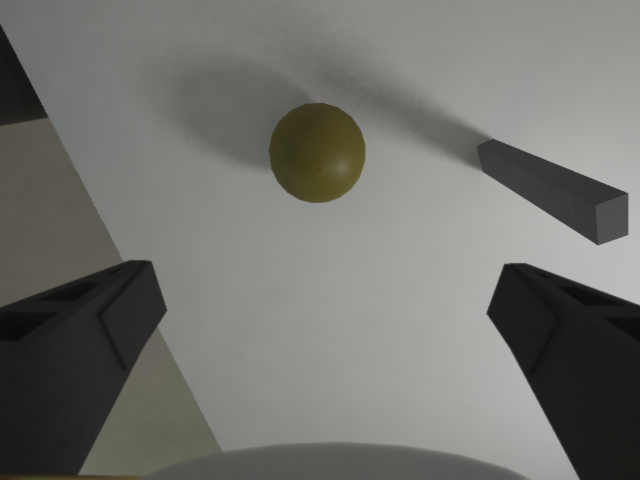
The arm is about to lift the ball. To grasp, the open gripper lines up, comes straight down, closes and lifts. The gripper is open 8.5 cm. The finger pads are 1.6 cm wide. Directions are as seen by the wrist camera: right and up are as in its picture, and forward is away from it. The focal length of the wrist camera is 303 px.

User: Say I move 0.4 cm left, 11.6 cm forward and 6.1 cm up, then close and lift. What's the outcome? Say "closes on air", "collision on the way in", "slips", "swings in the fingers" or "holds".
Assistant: slips

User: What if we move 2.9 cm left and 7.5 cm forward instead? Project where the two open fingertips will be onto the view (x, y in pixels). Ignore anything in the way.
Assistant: (181, 263) and (350, 264)

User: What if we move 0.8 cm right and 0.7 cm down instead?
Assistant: (189, 313) and (523, 316)
